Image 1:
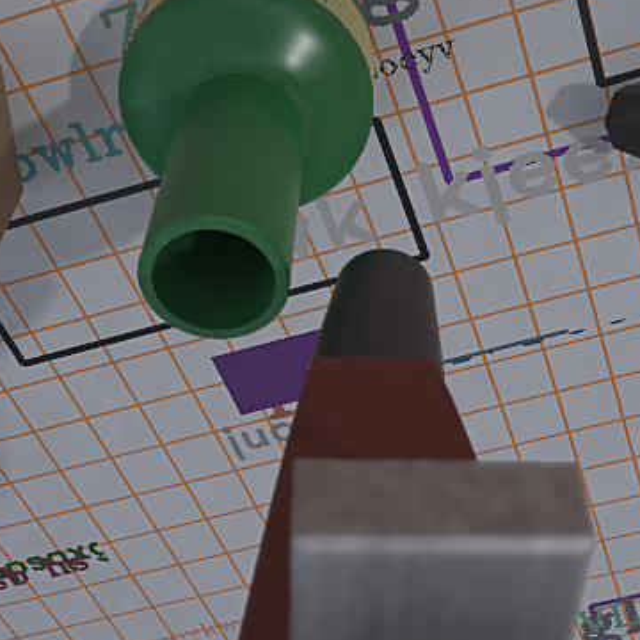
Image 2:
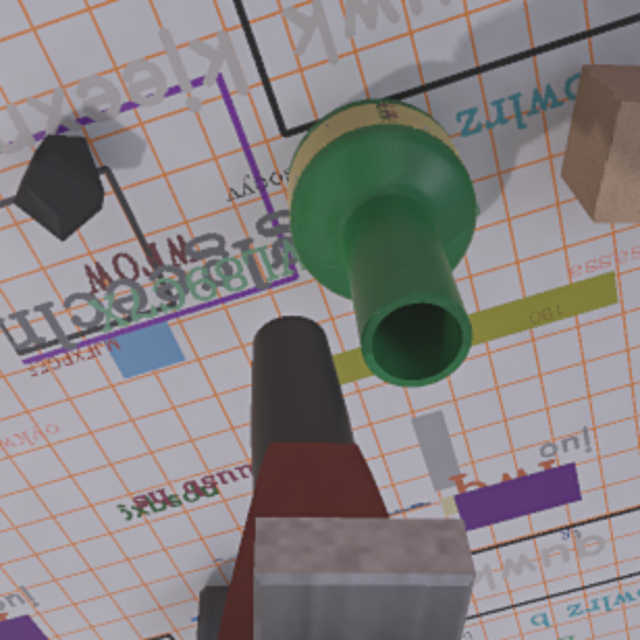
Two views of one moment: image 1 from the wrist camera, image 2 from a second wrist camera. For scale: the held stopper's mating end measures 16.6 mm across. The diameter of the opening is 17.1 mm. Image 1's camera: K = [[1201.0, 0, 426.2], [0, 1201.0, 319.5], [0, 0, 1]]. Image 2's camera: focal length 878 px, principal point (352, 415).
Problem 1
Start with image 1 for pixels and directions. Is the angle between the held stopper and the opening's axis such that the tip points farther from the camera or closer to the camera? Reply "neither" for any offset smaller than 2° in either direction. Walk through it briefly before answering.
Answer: If it were straight, the held stopper would be seen about 36° from end-on
It's seen about 27° from end-on
Its rear end leans 36 - 27 = 9° closer to the camera, so its tip points farther from the camera
Answer: Farther
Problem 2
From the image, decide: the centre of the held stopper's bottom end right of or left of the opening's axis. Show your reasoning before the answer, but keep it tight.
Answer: Tip at (384, 293), opening at (213, 281)
Gap along the axis ≈ 1.2 mm
Pushed straight in, it lands at (384, 287)
Its miss has a component of 170.2 px right
Scale that way ≈ 7.23 px/mm
Offset = 170.2 / 7.23 = 23.5 mm
Answer: Right
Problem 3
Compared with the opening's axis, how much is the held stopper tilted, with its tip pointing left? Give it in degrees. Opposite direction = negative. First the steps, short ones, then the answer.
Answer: Tip at (384, 293)
10 mm back along its center line: (380, 327)
If it were straight, that would be at (384, 337)
The difference has a component of 4.9 px left
At about 7.56 px/mm, that's 4.9 / 7.56 = 0.6 mm
Its rear end leans asin(0.6 / 10) = 3° that way, so its tip points right
Answer: -3
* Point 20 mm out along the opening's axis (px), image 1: (196, 373)
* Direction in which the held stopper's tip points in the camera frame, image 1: [0.01, -0.48, 0.88]
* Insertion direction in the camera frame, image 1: [-0.03, -0.60, 0.80]
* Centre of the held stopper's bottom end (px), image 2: (290, 344)
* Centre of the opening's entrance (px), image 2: (417, 342)
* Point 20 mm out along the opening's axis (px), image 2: (434, 407)
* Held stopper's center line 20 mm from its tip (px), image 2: (300, 423)
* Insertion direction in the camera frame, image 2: [-0.09, -0.60, 0.79]
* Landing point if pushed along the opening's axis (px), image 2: (290, 341)
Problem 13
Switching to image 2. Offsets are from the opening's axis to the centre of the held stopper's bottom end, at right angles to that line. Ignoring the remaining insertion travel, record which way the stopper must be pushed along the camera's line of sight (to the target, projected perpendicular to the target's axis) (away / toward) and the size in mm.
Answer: Away, 5.0 mm
